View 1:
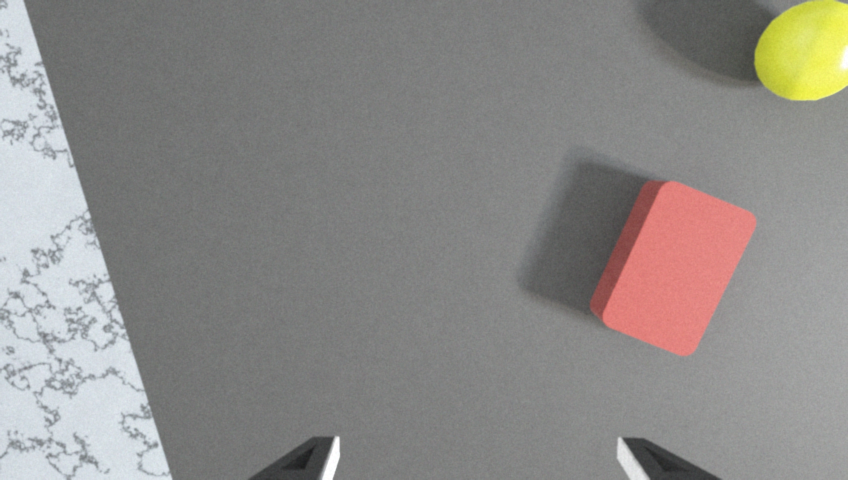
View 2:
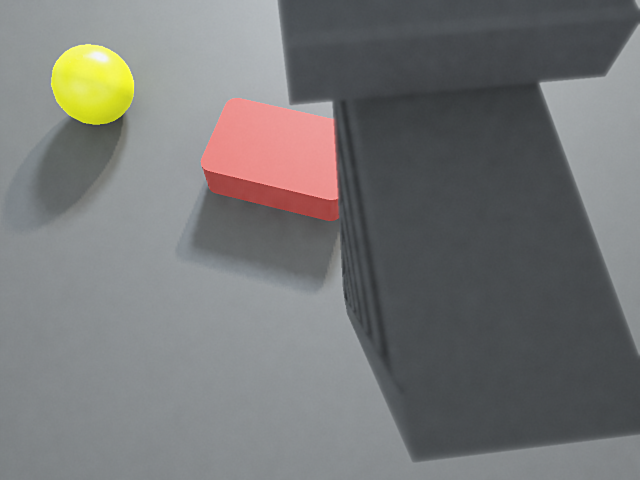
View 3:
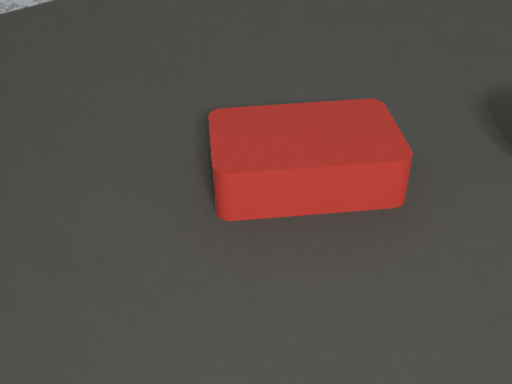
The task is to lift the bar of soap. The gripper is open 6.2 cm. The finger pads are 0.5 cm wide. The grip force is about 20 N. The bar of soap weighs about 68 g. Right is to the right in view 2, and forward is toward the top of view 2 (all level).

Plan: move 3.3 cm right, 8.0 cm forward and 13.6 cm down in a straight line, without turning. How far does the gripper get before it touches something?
All the way
